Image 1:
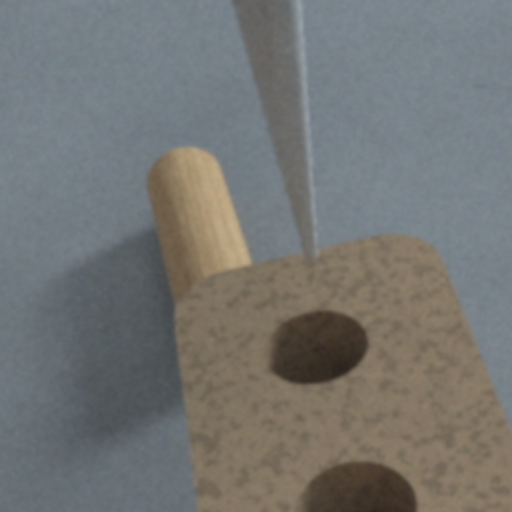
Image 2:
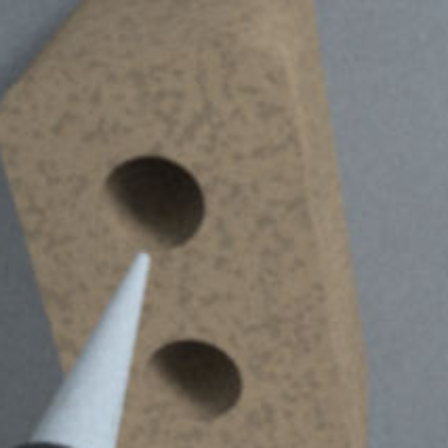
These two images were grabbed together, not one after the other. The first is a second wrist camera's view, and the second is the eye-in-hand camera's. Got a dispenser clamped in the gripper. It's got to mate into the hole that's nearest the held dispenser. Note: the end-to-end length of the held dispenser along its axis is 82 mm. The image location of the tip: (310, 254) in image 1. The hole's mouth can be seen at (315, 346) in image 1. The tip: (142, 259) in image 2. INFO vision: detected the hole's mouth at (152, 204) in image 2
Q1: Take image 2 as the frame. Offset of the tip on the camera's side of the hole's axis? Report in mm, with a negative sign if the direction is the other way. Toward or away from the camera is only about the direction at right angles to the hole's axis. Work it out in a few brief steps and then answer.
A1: Image 2: tip at (142, 259), hole at (152, 204)
Image 1: tip at (310, 254), hole at (315, 346)
Let g be the gap along the axis, d the offset away from image 2's camera, and s the offset to the right in image 2
s ≈ 1.3 mm
In image 2 it looks 6.7 mm out along the axis: 0.45 g + 0.89 d - 0.01 s = 6.7
In image 1 it looks 11.6 mm out along the axis: 0.72 g - 0.61 d - 0.33 s = 11.6
Solving: g = 16.2 mm, d = -0.6 mm
Final answer: 0.6
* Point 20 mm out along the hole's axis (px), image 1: (294, 232)
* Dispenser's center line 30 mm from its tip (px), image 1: (272, 35)
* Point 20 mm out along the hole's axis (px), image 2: (124, 275)
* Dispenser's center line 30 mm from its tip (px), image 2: (91, 397)
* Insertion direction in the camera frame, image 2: [0.27, -0.49, 0.83]
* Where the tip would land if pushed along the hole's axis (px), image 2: (162, 203)
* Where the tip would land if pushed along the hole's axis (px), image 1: (326, 344)
